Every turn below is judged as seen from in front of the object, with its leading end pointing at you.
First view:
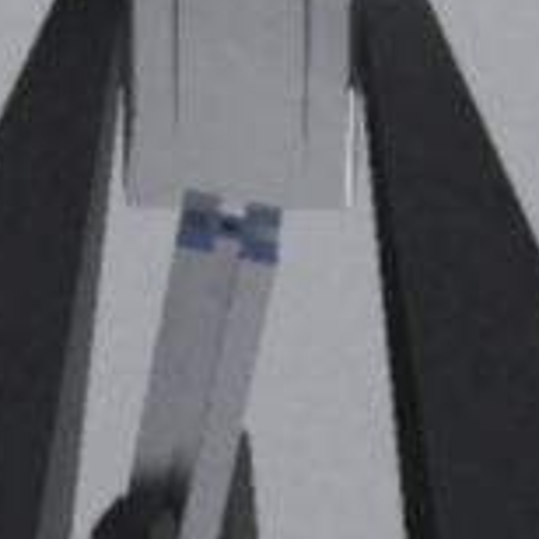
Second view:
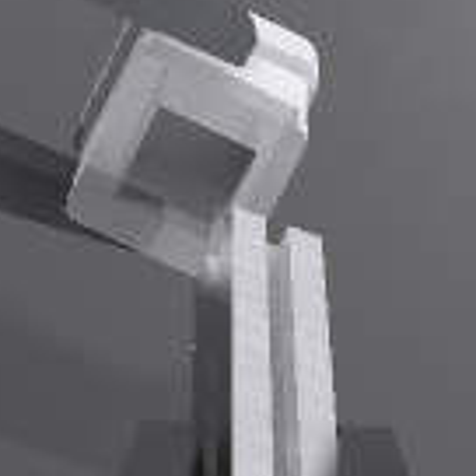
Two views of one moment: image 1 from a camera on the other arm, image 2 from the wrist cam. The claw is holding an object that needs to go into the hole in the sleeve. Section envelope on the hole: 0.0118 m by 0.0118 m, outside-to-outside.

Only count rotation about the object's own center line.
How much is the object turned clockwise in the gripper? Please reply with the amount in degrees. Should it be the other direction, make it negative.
-22.2
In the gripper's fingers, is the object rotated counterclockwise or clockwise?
Counterclockwise
